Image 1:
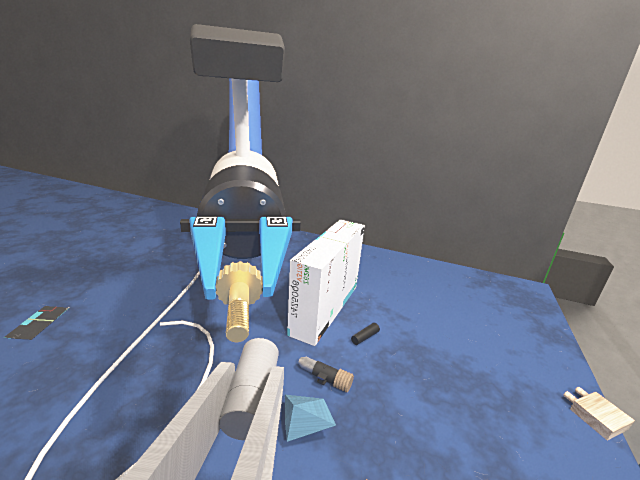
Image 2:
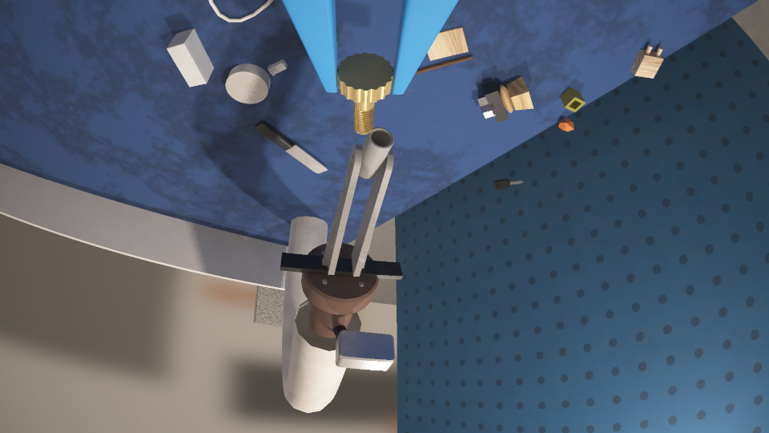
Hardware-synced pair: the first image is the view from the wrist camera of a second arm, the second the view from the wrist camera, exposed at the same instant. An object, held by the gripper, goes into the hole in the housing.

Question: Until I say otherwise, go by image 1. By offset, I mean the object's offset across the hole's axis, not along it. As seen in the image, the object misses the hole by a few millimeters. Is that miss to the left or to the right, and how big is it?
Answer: To the left, 14.0 mm
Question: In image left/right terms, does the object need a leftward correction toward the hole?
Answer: No
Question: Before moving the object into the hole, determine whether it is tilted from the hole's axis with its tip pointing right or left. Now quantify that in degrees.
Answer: right, 12.7 degrees
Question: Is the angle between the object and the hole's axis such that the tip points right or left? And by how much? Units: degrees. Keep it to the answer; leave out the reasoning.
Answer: right, 12.7 degrees
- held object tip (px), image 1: [237, 334]
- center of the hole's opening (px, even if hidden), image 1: [261, 351]
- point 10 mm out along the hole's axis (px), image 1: [264, 337]
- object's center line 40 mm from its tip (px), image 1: [239, 288]
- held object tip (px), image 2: [363, 127]
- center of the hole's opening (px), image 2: [381, 137]
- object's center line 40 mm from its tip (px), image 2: [365, 81]
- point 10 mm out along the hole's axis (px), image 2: [385, 127]
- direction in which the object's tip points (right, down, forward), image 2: [-0.06, 0.37, 0.93]
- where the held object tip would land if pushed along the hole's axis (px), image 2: [360, 135]
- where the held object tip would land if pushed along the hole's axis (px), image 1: [232, 346]
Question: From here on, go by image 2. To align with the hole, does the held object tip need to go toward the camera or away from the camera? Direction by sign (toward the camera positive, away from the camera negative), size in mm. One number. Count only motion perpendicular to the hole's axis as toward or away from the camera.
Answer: -5.8
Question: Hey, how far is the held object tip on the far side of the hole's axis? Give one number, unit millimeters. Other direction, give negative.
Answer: -5.8
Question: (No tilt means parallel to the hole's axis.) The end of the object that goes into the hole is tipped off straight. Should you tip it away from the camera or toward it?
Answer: toward
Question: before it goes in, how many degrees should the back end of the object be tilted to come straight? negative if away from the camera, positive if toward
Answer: -6.5°
